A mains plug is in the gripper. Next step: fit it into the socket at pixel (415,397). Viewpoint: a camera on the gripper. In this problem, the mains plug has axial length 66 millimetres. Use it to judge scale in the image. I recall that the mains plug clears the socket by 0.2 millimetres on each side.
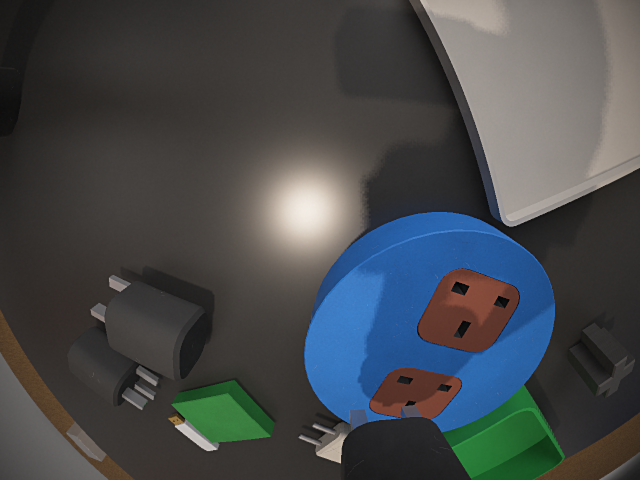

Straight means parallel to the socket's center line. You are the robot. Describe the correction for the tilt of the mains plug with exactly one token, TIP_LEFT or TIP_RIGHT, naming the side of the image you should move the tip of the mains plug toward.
TIP_RIGHT
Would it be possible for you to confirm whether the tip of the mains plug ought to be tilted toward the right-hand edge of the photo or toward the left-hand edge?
It ought to be tilted toward the right-hand edge.
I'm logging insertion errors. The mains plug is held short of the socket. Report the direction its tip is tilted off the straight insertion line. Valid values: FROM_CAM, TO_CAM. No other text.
FROM_CAM
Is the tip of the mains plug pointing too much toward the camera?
No
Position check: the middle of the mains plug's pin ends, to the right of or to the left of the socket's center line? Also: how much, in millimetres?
17.8 mm left
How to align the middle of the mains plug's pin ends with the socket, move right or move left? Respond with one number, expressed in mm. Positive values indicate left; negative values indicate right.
-17.8
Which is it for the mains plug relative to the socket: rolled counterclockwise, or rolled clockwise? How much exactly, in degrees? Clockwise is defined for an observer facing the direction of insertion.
18 deg counterclockwise
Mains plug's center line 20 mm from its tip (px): (390, 456)
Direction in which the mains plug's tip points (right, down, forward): [0.00, 0.00, 1.00]
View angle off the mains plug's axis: 39 deg
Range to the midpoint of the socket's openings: 15.2 cm
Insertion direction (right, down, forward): [0.10, -0.31, 0.94]
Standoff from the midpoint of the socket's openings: 18.5 mm
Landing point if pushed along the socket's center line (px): (379, 398)
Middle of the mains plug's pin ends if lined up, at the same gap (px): (421, 426)
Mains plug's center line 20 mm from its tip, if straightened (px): (382, 466)
